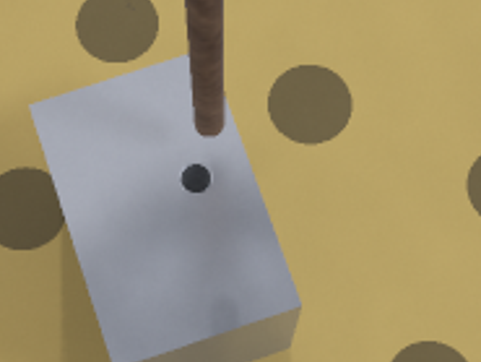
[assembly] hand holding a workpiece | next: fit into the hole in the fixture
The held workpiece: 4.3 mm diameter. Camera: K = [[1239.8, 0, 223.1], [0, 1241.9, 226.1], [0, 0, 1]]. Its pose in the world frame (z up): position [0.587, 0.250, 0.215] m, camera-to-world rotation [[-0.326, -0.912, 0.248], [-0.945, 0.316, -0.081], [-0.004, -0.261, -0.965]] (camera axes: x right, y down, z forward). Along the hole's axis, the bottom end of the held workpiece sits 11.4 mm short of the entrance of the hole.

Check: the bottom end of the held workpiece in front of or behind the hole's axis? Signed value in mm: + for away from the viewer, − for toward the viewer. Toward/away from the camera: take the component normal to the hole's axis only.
4
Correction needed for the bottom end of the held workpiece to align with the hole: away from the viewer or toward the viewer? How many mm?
toward, 4 mm
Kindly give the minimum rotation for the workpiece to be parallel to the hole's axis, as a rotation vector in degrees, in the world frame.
[0, 0, 0]
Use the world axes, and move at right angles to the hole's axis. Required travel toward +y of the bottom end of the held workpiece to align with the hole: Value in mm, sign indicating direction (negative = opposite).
4
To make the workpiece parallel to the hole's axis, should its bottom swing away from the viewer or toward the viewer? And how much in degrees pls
0°
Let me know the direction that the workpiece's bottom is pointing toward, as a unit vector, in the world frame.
[0.00, 0.00, -1.00]
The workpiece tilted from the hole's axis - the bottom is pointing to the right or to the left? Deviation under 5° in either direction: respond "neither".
neither
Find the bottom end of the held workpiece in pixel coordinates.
(209, 123)
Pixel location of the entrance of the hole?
(195, 177)
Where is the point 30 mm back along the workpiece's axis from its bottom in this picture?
(205, 36)
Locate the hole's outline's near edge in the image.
(196, 192)
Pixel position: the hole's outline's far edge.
(194, 163)
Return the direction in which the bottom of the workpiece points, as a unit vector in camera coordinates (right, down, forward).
[0.00, 0.26, 0.97]
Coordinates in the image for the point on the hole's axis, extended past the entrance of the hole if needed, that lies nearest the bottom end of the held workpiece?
(193, 153)
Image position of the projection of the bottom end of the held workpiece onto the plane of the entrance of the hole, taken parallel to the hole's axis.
(210, 148)
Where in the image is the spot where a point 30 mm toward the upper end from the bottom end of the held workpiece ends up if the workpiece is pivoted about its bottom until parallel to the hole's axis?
(205, 36)
